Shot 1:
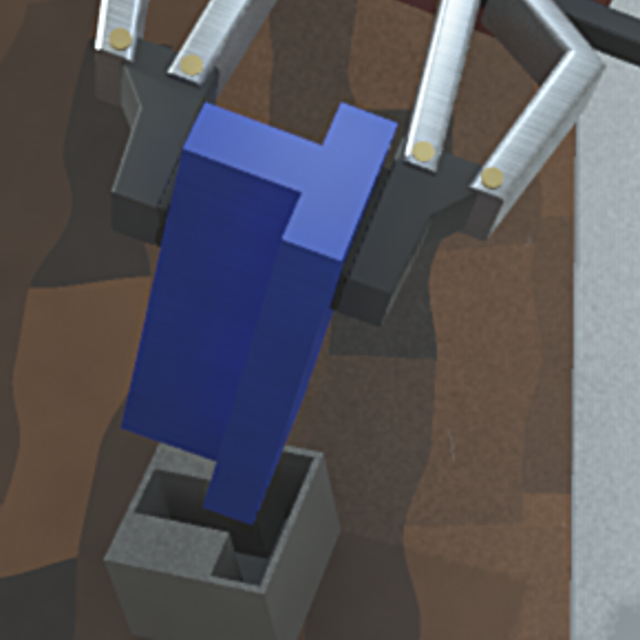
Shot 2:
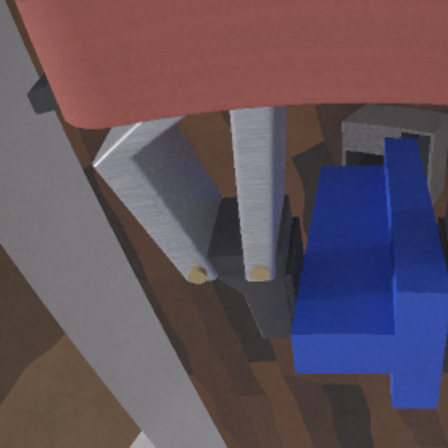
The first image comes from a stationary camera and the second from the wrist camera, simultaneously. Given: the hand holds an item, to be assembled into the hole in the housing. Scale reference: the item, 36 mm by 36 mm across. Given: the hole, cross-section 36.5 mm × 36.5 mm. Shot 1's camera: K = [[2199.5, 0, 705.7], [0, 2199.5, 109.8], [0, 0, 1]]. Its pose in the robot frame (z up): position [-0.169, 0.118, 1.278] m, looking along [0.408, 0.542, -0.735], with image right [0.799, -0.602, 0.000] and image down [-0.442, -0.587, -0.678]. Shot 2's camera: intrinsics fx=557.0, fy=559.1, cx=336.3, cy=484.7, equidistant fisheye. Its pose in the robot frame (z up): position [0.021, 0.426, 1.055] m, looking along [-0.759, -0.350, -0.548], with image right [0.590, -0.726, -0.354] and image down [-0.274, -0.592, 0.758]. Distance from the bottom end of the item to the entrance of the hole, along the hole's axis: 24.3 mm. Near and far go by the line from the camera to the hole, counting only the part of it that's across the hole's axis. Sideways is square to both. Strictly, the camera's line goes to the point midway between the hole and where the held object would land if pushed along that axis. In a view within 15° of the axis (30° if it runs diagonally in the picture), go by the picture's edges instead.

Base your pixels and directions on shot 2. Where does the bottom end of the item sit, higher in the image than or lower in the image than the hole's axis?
higher
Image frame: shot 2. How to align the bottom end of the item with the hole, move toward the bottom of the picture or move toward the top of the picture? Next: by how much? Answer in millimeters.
4.1 mm down
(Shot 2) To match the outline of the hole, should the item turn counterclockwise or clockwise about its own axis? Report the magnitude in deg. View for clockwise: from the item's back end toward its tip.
1.5 degrees clockwise
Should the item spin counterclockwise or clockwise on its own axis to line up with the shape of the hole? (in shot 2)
clockwise
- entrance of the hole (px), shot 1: (215, 505)
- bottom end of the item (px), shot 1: (204, 433)
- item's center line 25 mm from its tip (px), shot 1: (220, 378)
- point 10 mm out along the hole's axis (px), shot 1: (208, 482)
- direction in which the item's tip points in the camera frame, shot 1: [-0.31, 0.60, 0.74]
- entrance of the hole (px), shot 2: (385, 168)
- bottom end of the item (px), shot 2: (368, 179)
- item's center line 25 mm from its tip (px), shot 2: (368, 205)
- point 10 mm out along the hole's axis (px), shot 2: (378, 176)
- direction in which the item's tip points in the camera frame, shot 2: [0.04, -0.80, 0.60]
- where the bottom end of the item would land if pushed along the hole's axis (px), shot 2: (386, 160)
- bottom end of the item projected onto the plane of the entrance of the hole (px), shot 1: (221, 491)
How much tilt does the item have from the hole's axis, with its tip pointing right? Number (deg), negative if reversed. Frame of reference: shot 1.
-15.1
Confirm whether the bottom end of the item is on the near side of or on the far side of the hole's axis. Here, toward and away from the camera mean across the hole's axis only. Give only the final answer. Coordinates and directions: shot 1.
far side
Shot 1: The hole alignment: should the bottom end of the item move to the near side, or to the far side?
near side
